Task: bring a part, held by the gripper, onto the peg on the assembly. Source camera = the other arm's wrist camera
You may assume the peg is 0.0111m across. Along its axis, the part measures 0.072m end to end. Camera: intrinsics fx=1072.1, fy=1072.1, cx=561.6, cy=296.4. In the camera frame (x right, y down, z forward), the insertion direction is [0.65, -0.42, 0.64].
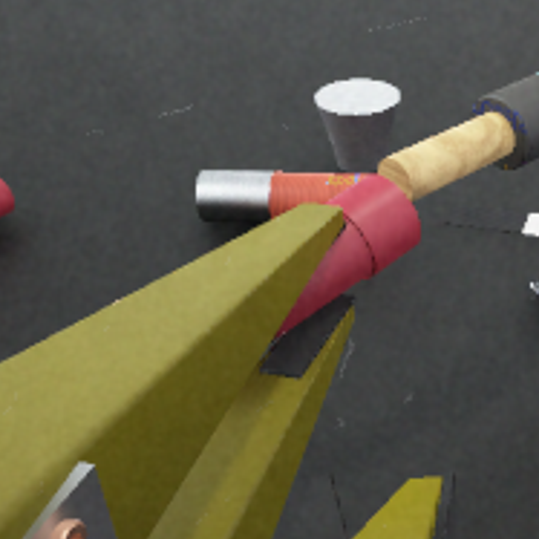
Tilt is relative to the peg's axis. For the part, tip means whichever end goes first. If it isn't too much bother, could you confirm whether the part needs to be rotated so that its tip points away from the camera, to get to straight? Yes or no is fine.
Yes

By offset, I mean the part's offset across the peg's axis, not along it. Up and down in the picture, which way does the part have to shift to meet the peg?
Up

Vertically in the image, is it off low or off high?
Low

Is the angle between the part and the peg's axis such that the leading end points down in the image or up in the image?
up

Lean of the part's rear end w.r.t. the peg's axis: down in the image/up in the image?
down

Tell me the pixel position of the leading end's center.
(392, 210)

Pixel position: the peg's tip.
(395, 181)

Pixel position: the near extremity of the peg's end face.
(408, 175)

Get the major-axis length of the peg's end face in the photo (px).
51 px

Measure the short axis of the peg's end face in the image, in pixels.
29 px

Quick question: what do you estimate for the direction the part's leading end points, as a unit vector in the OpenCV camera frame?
[0.64, -0.55, 0.54]

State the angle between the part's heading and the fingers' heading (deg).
29°

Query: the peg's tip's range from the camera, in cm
24.1 cm

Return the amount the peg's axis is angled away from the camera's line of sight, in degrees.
55°

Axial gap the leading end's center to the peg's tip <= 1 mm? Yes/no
no

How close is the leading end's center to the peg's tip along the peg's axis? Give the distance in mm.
6 mm

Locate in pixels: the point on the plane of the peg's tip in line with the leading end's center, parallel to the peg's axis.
(411, 201)
